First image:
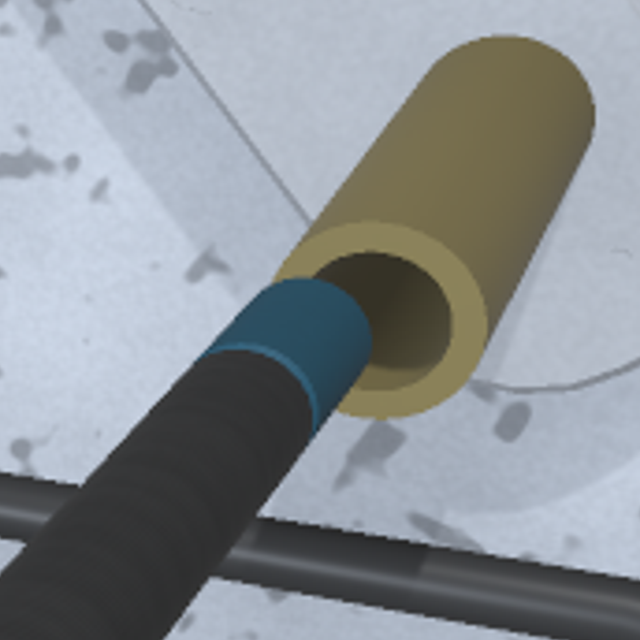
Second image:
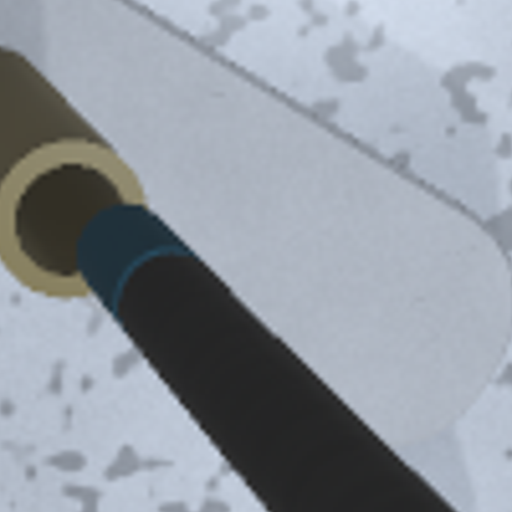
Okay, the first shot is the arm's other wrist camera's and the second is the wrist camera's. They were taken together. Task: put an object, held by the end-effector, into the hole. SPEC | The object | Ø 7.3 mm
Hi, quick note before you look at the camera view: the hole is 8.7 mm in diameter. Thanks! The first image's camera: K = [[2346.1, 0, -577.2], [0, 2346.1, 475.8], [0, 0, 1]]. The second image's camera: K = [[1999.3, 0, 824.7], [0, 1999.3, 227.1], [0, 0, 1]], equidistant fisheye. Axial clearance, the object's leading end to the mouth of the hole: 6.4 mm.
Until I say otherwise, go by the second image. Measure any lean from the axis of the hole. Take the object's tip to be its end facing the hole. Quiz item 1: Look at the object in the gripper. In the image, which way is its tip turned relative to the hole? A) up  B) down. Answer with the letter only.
A
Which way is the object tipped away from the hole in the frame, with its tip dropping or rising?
rising
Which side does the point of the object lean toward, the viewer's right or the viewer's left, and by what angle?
The viewer's left, 1.8°
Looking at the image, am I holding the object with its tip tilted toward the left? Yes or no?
Yes
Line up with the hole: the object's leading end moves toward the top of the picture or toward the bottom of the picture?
Up
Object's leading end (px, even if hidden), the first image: (308, 333)
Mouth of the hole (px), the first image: (373, 322)
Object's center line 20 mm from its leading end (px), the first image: (204, 458)
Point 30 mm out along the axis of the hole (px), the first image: (239, 534)
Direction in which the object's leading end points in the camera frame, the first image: [0.55, -0.36, 0.76]
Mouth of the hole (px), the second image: (70, 220)
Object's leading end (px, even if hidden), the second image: (120, 247)
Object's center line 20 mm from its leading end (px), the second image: (196, 334)
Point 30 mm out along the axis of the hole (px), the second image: (161, 339)
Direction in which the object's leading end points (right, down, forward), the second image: [-0.55, -0.27, 0.79]
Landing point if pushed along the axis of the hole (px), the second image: (102, 226)
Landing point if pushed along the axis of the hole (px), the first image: (334, 295)
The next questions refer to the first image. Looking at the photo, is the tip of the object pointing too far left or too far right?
It's pointing too far right.
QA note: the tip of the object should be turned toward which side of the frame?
Left
